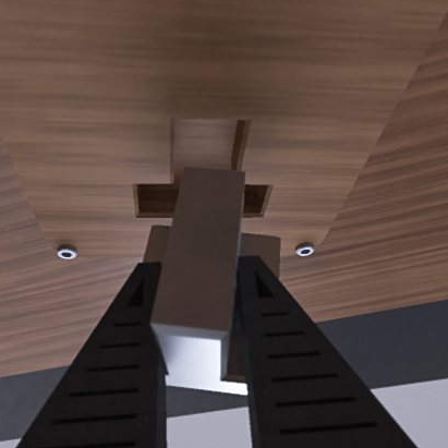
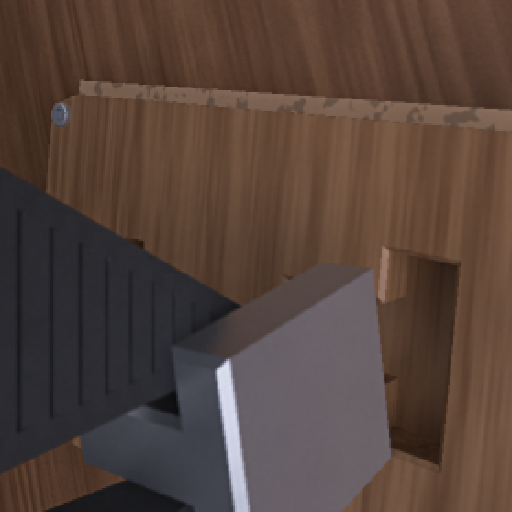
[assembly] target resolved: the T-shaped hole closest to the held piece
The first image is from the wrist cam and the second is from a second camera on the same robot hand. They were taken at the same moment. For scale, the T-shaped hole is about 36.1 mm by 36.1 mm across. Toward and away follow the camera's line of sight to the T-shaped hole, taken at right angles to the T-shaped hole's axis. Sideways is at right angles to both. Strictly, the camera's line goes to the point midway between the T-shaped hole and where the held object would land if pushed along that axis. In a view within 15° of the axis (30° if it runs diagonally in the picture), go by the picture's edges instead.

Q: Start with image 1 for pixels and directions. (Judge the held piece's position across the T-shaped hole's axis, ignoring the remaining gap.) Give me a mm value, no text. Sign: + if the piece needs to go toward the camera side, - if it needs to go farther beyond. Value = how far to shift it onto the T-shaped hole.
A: -2

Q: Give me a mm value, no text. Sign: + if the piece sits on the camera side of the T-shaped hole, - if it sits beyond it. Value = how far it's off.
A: 2

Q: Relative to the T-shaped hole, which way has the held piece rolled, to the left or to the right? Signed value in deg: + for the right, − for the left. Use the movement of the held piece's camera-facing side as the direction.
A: -6

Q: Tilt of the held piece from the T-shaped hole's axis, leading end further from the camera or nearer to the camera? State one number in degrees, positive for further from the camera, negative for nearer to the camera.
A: 1

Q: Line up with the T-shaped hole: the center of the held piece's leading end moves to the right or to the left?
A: Left

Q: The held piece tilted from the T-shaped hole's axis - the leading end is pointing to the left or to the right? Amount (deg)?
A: Right, 11°
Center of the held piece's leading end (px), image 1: [216, 212]
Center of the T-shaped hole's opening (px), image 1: [205, 175]
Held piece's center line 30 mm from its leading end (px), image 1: [198, 330]
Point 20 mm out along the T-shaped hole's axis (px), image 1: [209, 239]
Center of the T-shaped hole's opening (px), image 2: [356, 341]
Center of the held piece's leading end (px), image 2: [304, 345]
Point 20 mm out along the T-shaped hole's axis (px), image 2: [296, 366]
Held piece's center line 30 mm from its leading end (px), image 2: [185, 428]
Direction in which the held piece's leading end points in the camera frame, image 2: [0.58, -0.19, 0.79]
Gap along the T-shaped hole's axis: 14 mm
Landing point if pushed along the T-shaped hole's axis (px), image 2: [345, 329]
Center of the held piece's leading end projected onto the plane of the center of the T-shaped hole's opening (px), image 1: [212, 168]

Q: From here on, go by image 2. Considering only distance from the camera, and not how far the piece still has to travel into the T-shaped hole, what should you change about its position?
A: Move it closer to the camera

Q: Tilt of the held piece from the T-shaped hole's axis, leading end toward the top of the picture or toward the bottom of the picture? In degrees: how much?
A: Up, 9°

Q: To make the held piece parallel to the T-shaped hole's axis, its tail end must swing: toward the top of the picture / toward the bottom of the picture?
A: Up
